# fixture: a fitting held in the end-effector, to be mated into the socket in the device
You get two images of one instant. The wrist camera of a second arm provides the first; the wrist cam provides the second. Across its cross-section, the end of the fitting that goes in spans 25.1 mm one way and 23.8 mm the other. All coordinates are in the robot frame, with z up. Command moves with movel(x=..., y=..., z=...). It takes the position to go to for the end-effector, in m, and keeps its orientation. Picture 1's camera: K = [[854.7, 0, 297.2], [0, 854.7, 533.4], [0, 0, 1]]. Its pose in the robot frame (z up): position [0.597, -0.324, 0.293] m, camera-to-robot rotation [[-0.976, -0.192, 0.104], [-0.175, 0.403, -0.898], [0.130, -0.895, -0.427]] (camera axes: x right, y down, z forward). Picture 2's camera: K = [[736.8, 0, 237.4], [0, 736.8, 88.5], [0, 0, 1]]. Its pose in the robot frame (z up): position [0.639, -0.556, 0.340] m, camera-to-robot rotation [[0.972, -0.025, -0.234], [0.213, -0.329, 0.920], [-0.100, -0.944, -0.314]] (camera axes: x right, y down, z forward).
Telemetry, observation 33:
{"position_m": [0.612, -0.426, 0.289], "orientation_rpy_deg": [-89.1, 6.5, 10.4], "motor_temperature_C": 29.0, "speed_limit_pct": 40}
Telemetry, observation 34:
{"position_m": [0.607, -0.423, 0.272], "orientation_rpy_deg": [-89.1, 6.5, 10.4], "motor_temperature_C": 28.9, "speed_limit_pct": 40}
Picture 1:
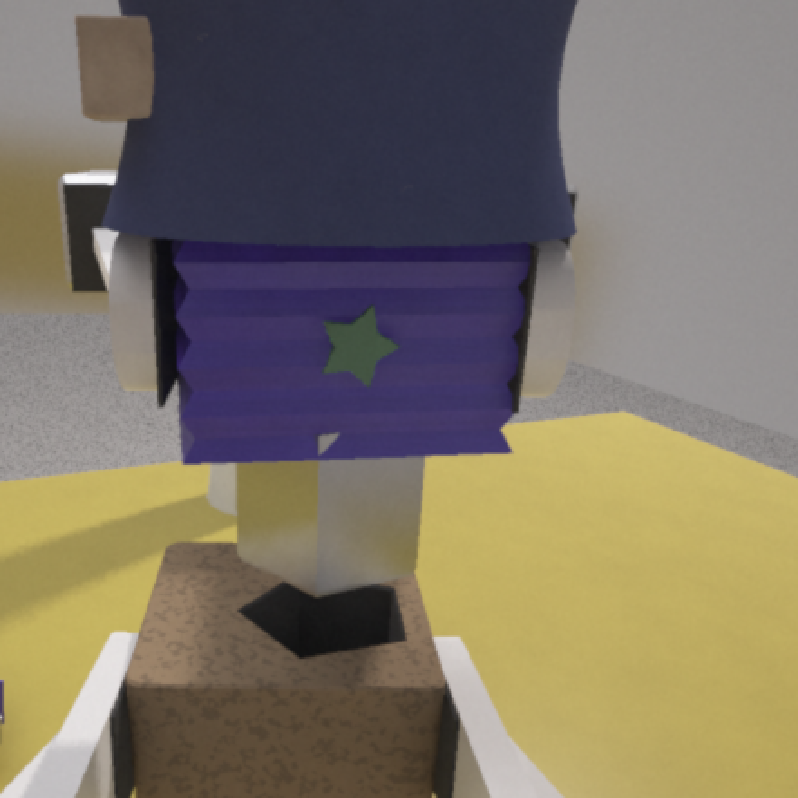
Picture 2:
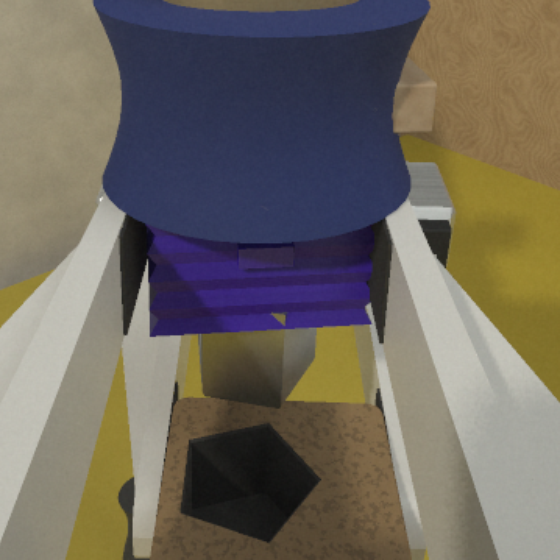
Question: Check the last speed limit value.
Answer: 40%
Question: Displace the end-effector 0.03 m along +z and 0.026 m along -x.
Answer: movel(x=0.581, y=-0.423, z=0.302)
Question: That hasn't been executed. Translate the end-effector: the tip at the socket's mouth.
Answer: movel(x=0.607, y=-0.435, z=0.256)
